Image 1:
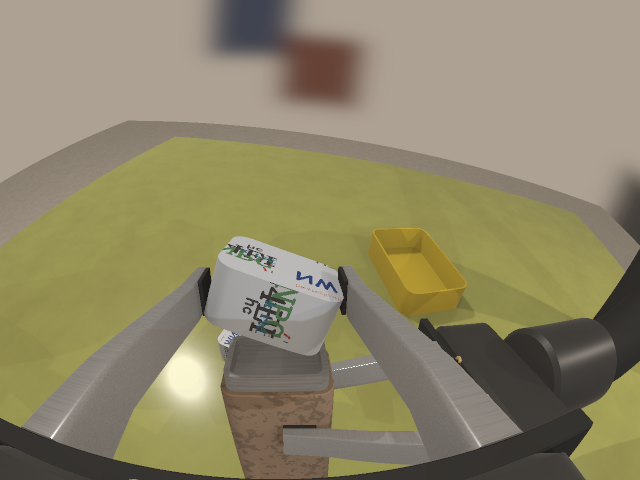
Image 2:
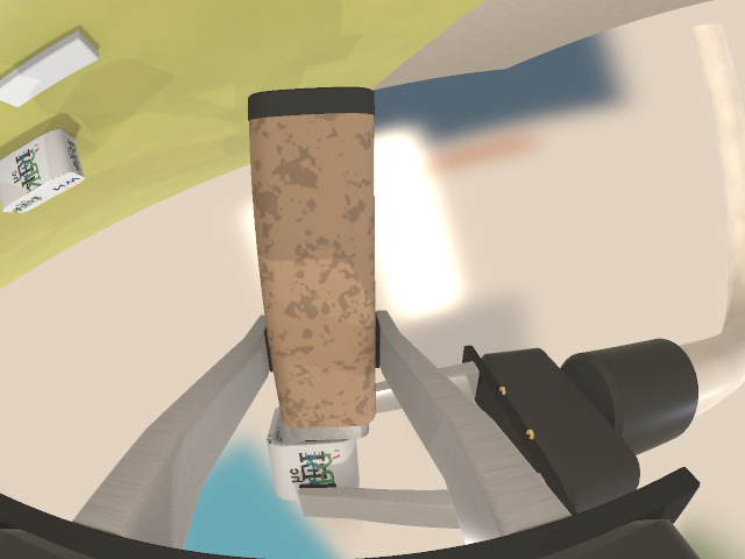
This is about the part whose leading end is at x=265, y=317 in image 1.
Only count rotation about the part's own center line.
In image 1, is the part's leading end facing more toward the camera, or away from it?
away

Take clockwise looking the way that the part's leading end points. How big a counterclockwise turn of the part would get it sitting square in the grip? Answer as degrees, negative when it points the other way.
5

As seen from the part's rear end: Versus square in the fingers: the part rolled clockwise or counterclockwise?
clockwise
